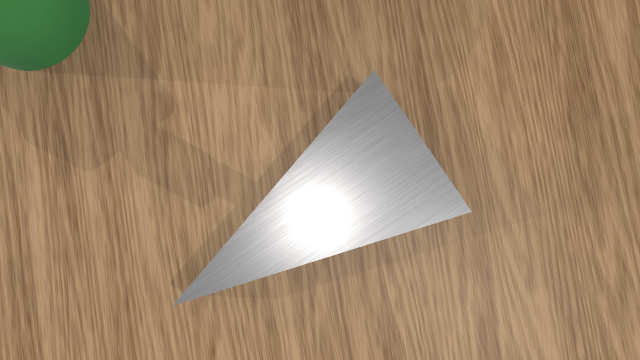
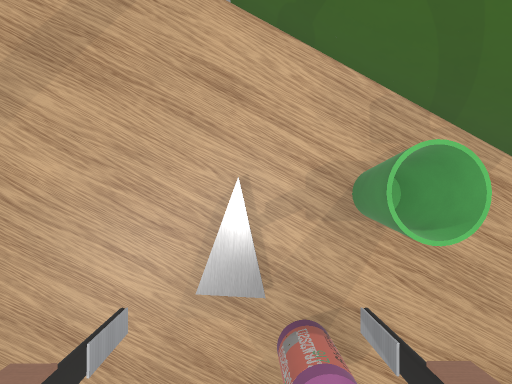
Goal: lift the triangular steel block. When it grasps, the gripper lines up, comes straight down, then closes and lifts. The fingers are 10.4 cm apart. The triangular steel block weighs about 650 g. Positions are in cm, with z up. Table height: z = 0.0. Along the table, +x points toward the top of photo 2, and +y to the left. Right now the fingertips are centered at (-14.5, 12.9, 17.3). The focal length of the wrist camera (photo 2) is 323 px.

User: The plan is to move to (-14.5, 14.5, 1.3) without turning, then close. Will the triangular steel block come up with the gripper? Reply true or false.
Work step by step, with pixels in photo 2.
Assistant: Open fingertips: (173, 254) and (284, 255)
Their height above the table: 1.3 cm
Way in: clear.
The fingers overlap it by 1.1 cm from their tips.
Width at the pads: 4.6 cm
Once gripped, the pads press on it about 15° from head-on.
Weight: about 650 g
Center of mass: (233, 253), 0.1 cm horizontally from the middle of where it's gripped
The pads can hold that.
Answer: true
